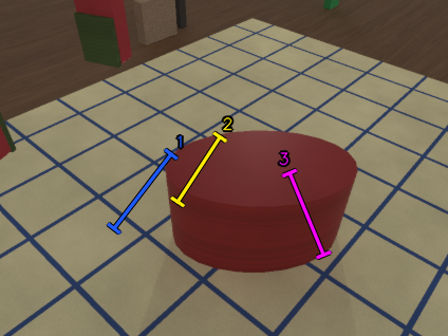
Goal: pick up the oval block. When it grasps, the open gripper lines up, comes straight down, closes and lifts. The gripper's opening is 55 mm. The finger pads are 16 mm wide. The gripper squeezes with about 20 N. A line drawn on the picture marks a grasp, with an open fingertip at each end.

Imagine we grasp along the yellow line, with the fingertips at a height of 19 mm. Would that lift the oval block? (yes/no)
no
